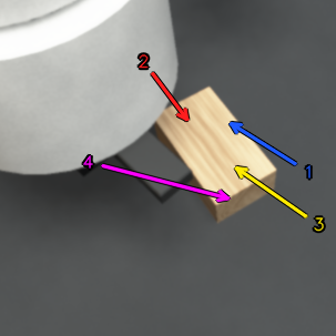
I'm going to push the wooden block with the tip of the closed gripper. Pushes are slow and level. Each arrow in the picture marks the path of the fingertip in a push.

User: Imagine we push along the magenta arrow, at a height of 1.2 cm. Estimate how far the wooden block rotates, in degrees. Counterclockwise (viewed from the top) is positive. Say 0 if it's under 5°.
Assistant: 27
